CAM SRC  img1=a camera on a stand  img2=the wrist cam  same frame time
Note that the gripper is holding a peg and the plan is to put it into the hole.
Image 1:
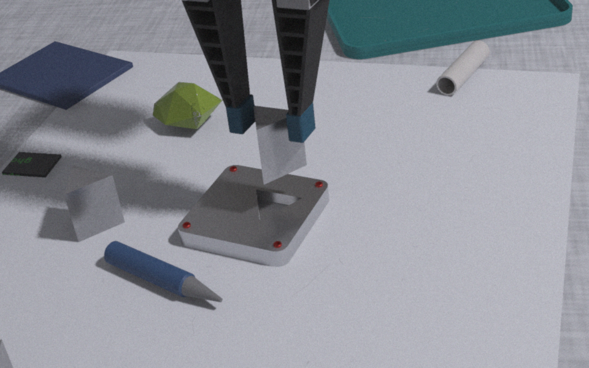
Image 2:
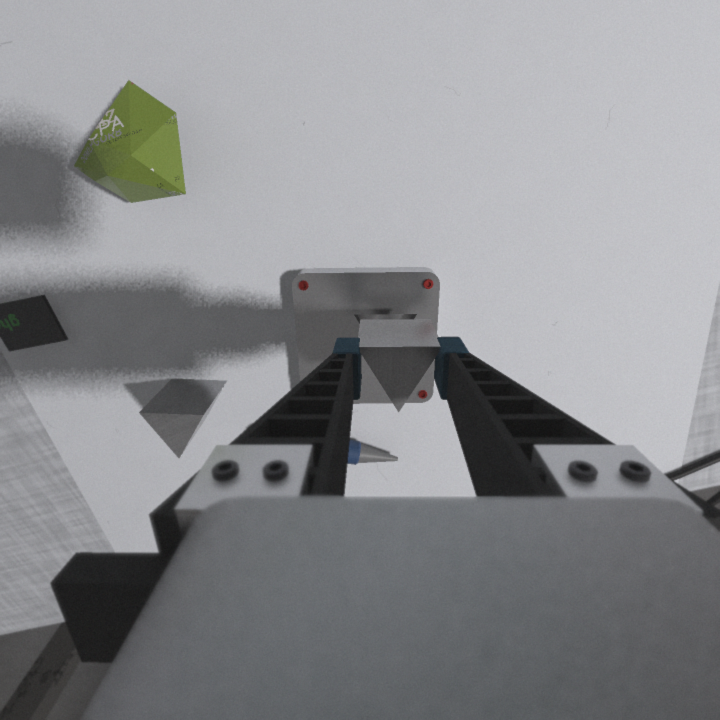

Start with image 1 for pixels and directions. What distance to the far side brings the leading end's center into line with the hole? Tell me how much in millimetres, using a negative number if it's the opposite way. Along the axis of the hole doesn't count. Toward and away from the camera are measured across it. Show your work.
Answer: Image 1: leading end at [276, 169], hole at [272, 202]
Image 2: leading end at [395, 338], hole at [385, 331]
Let g be the gap along the axis, d the offset away from image 1's camera, and s the offset to the right in image 1
s ≈ 5.0 mm
In image 1 it looks 18.2 mm out along the axis: 0.81 g + 0.59 d = 18.2
In image 2 it looks 3.5 mm out along the axis: 0.35 g - 0.86 d - 0.36 s = 3.5
Solving: g = 20.8 mm, d = 2.3 mm
Final answer: -2.3
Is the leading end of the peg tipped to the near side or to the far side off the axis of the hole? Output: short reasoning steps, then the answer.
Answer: If it were straight, the peg would be seen about 56° from end-on
It's seen about 59° from end-on
Its rear end leans 59 - 56 = 3° to the far side, so its leading end points to the near side
Final answer: Near side
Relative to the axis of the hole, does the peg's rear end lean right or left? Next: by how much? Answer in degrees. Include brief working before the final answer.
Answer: Leading end at [276, 169]
30 mm back along its center line: [271, 122]
If it were straight, that would be at [270, 124]
The difference has a component of 0.4 px right
At about 1.83 px/mm, that's 0.4 / 1.83 = 0.2 mm
Its rear end leans asin(0.2 / 30) = 0° that way
Final answer: 0°
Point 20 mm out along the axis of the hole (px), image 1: [268, 174]
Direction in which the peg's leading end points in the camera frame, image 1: [0.10, 0.84, 0.53]
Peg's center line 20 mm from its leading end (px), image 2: [397, 355]
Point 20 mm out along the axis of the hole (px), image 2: [387, 347]
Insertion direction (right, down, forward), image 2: [0.00, -0.41, 0.91]
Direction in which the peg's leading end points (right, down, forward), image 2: [0.02, -0.36, 0.93]
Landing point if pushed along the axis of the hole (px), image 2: [392, 322]
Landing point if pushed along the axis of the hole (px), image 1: [280, 198]
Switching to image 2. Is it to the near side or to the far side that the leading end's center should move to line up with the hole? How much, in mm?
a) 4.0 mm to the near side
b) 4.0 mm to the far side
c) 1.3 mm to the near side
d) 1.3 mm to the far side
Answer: b
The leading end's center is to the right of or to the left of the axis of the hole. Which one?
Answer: Right
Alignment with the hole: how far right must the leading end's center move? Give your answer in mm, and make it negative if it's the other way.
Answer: -3.8
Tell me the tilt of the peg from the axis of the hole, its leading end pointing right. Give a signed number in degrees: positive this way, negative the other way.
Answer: 1
